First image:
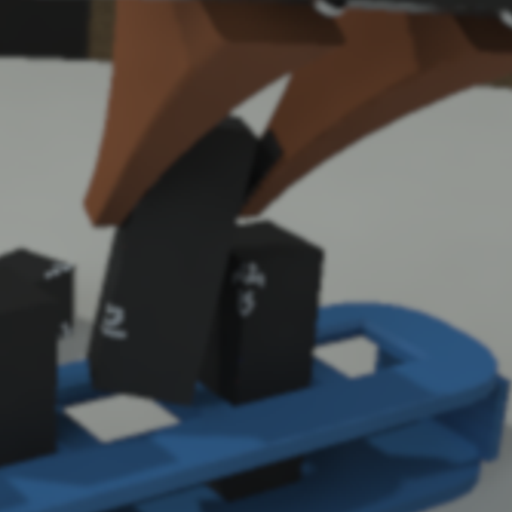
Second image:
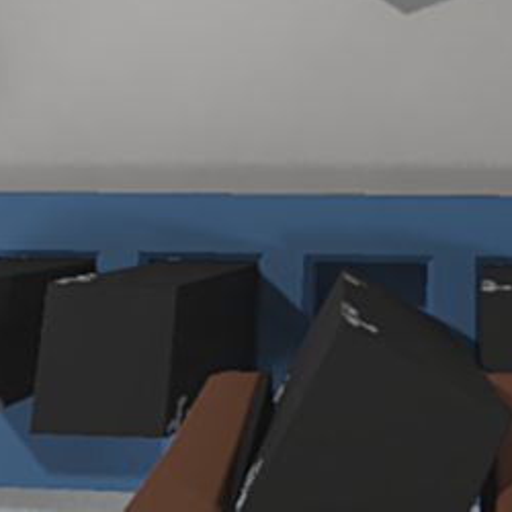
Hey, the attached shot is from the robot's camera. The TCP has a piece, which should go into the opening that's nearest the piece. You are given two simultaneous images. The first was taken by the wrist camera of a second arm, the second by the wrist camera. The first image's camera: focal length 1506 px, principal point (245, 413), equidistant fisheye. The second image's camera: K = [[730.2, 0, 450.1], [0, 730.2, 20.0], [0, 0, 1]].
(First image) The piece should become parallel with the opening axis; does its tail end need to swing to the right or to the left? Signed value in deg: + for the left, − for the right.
10
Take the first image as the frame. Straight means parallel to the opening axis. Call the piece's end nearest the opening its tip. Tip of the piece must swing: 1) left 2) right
2
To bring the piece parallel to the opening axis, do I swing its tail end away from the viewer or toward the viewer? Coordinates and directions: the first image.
toward
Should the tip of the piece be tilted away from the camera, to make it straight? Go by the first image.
Yes
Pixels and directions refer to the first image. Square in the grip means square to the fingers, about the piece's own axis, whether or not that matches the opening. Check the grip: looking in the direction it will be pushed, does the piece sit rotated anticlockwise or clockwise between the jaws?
It sits rotated clockwise between the jaws.
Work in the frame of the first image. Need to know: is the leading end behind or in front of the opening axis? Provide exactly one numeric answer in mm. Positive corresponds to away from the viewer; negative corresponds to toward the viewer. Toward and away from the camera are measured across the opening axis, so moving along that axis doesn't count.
-1.5
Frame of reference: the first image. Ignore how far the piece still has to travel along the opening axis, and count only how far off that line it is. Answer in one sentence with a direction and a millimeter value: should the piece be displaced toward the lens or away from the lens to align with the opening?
It should be displaced 1.5 mm away from the lens.
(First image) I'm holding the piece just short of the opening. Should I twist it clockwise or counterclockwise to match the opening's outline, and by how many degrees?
Counterclockwise, 28 degrees.
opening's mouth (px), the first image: (123, 404)
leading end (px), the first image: (136, 381)
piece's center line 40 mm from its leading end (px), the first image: (191, 153)
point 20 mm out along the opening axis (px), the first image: (128, 296)
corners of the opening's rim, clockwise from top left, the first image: (52, 394), (139, 373), (195, 414), (105, 437)
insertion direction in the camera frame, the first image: [-0.08, 0.89, 0.45]
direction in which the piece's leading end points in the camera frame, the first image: [-0.24, 0.92, 0.32]
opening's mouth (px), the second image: (366, 325)
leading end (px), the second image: (365, 349)
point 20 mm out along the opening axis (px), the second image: (335, 354)
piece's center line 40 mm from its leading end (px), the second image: (376, 441)
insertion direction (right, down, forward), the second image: [0.08, 0.23, 0.97]
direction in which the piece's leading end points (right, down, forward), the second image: [-0.14, 0.23, 0.96]
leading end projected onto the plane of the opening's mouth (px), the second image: (372, 342)
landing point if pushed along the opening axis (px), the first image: (135, 408)
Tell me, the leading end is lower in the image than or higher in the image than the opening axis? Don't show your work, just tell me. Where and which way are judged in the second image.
lower
